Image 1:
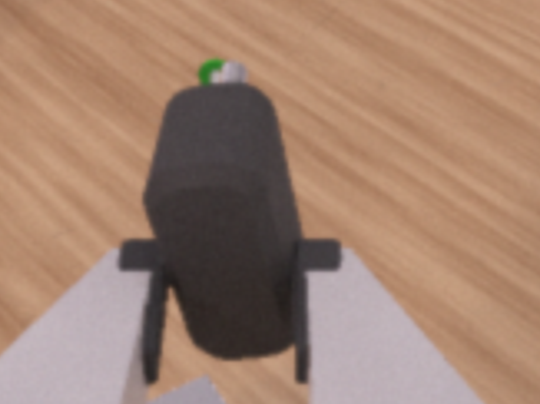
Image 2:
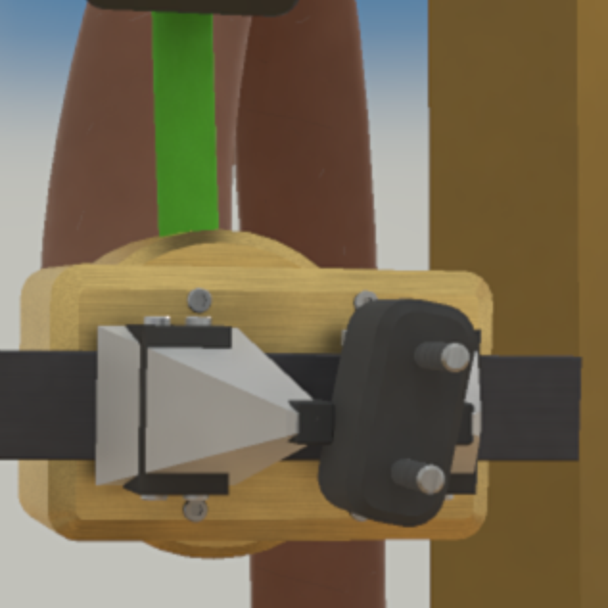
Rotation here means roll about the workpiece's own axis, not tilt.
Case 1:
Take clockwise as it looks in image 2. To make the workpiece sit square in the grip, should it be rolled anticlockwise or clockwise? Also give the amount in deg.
anticlockwise, 10°
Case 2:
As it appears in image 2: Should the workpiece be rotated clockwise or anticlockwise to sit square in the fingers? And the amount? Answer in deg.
anticlockwise, 10°
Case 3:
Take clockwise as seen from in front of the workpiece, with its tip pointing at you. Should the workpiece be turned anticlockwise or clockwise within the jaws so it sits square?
anticlockwise
